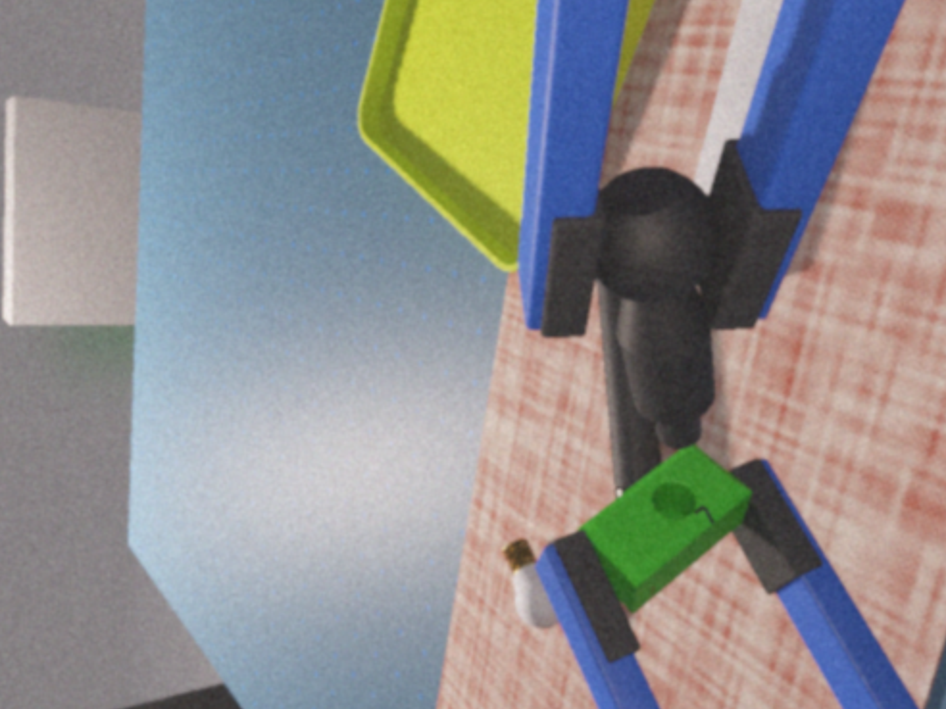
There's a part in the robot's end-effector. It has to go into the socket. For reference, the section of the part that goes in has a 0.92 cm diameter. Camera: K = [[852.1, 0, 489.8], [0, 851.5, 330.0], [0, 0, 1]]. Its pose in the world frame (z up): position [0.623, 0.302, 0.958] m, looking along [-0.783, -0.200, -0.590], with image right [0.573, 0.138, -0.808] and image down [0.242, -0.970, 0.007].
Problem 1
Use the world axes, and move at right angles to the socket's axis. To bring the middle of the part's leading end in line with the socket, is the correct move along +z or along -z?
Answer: +z
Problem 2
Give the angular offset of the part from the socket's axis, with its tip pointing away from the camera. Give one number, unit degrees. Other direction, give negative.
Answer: -1
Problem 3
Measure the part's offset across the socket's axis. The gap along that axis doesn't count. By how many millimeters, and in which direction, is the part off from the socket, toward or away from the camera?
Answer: 3 mm away from the camera
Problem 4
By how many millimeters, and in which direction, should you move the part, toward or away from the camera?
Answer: 3 mm toward the camera
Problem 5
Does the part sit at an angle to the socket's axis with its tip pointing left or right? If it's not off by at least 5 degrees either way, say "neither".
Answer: right
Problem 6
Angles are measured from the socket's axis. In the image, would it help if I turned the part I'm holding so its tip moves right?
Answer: No
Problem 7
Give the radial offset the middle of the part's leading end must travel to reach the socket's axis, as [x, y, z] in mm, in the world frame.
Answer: [2.2, -1.7, 1.1]
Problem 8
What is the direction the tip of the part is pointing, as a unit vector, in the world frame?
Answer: [-0.21, -0.79, -0.58]
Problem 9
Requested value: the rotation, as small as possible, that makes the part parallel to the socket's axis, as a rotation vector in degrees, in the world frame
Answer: [-5, 6, -7]
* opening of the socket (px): (673, 499)
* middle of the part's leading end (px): (679, 432)
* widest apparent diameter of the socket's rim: 45 px
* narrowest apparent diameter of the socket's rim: 37 px
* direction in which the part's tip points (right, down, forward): [0.24, 0.71, 0.66]
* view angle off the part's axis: 39 degrees
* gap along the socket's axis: 21 mm
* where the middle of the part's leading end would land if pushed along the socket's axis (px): (671, 488)
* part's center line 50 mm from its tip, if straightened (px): (706, 254)
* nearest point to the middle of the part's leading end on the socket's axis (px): (682, 444)
